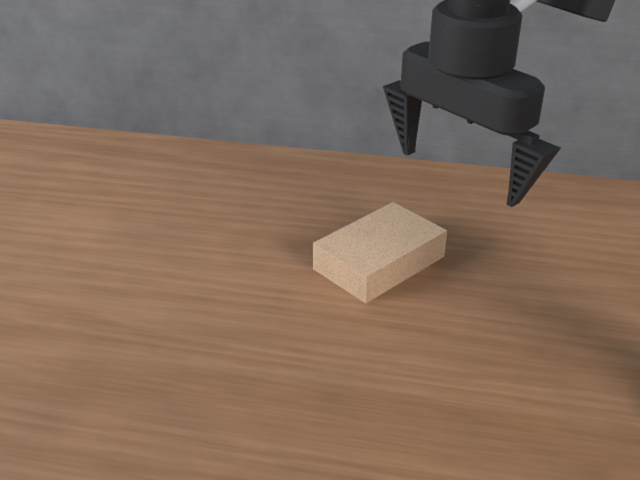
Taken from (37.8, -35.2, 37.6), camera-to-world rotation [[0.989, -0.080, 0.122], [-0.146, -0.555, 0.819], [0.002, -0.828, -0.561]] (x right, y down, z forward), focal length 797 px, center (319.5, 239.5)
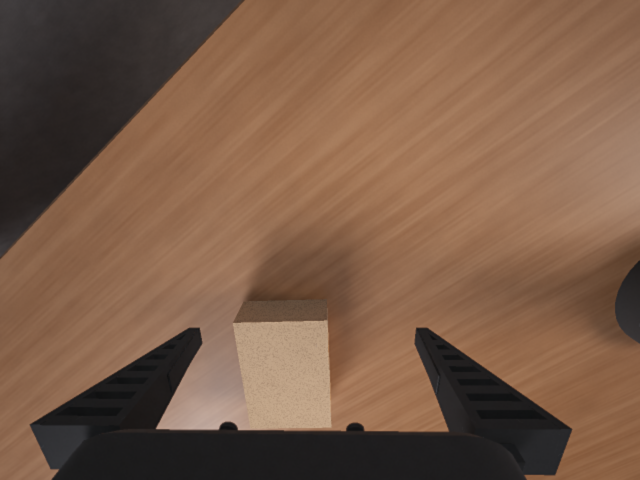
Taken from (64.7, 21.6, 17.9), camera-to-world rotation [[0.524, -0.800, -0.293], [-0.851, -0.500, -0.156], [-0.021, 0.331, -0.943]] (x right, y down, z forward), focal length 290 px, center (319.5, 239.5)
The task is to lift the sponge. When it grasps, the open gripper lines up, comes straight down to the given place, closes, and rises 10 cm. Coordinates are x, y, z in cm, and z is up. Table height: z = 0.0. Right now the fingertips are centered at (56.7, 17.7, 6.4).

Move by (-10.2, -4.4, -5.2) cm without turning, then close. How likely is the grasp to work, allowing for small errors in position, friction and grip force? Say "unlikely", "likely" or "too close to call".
likely

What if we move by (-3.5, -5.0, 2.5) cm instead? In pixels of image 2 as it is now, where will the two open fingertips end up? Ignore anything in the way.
(247, 472) and (470, 474)

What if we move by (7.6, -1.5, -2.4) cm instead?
(311, 208) and (522, 206)
